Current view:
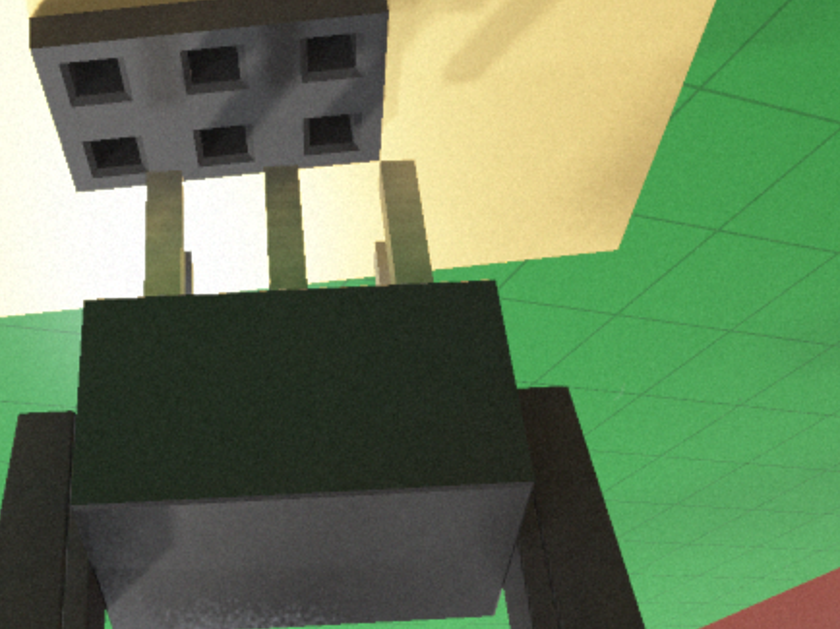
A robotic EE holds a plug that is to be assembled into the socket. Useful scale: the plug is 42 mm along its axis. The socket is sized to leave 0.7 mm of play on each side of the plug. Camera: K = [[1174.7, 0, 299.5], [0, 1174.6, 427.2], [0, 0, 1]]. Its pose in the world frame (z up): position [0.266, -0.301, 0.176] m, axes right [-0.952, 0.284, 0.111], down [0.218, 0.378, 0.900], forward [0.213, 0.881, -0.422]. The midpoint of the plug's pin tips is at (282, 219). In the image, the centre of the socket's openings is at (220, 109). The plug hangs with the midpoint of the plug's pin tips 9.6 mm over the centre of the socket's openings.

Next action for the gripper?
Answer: Tilt the plug's rear end 3° right and 9° away from the camera, pivoting on its tip. Shift the plug 0.005 m left and 0.007 m towards the camera. Then push it straight in.
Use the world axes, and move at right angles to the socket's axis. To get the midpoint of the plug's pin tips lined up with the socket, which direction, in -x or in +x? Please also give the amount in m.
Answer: 0.003 m +x
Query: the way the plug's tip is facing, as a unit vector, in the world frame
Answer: [-0.01, 0.16, -0.99]
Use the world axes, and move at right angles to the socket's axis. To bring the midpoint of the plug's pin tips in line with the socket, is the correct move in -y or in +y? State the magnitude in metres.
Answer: 0.008 m -y
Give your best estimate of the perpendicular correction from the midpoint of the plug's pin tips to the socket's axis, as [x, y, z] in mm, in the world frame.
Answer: [3.3, -8.4, 0.0]
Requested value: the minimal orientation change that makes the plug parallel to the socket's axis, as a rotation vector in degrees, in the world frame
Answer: [-9, -1, 0]
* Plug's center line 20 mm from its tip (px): (292, 366)
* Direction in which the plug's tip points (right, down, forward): [-0.06, -0.83, 0.56]
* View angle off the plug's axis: 46°
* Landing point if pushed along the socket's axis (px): (273, 148)
